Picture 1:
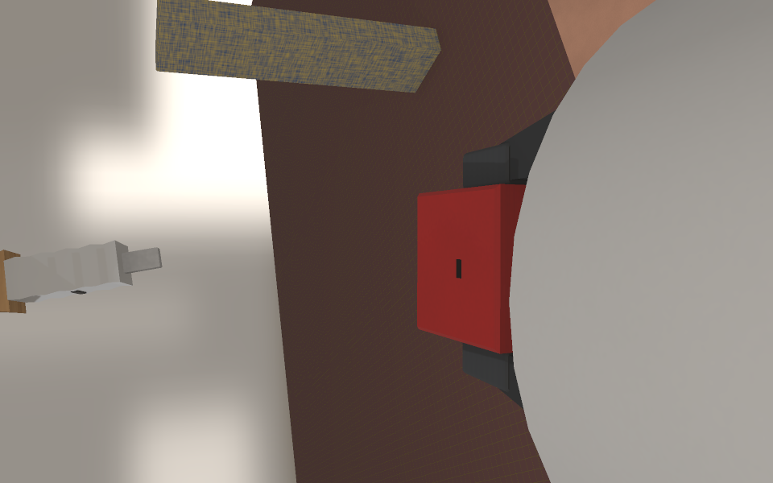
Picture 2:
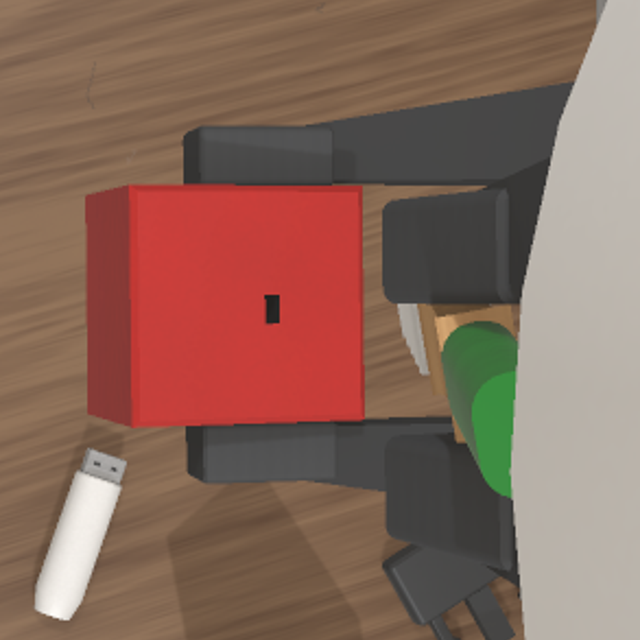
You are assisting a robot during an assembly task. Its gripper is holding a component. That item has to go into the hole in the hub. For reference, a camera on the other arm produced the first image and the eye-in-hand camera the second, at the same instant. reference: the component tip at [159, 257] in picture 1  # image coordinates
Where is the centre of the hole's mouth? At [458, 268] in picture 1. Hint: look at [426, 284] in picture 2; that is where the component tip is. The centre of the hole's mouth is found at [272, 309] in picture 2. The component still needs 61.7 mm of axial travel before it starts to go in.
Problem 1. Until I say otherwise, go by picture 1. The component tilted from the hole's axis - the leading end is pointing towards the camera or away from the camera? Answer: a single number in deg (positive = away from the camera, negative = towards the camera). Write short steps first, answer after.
If it were straight, the component would be seen about 85° from end-on
It's seen about 103° from end-on
Its back end leans 103 - 85 = 18° away from the camera, so its leading end points towards the camera
=> -18
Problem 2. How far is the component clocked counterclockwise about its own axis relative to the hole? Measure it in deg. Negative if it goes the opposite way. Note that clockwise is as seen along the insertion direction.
12
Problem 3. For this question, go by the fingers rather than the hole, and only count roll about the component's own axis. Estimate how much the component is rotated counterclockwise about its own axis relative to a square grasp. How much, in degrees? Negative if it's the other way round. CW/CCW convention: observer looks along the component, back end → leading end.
10
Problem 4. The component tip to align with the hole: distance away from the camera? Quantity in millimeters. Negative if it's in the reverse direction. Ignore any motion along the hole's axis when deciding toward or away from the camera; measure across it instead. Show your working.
Picture 1: leading end at [159, 257], hole at [458, 268]
Picture 2: leading end at [426, 284], hole at [272, 309]
Let g be the gap along the axis, d the offset away from picture 1's camera, and s the offset downward in picture 1
s ≈ -3.4 mm
In picture 1 it looks 54.4 mm out along the axis: 0.85 g + 0.52 d + 0.01 s = 54.4
In picture 2 it looks 16.4 mm out along the axis: 0.32 g - 0.94 d + 0.09 s = 16.4
Solving: g = 62.0 mm, d = 3.3 mm
=> -3.3
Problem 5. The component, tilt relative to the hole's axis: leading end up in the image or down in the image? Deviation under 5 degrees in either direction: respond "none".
up
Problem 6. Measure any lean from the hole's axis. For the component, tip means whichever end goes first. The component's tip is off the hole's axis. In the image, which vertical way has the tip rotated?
Up
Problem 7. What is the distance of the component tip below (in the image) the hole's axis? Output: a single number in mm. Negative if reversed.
-3.4
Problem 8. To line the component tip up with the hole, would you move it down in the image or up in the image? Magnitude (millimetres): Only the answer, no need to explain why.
3.4 mm down
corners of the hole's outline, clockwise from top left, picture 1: [456, 259], [461, 259], [461, 278], [456, 277]
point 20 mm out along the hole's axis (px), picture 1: [375, 270]
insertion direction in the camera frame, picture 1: [0.91, 0.00, 0.41]
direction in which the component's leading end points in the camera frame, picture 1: [0.98, -0.17, 0.11]
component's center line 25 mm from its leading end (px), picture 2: [455, 331]
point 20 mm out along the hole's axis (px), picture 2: [321, 310]
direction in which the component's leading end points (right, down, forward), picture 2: [0.03, -0.17, 0.99]
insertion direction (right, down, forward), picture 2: [-0.28, 0.01, 0.96]
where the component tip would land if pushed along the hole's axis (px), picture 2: [248, 286]
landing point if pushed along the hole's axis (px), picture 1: [450, 253]
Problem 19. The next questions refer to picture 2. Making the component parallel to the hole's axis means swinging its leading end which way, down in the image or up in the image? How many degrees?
10 degrees down
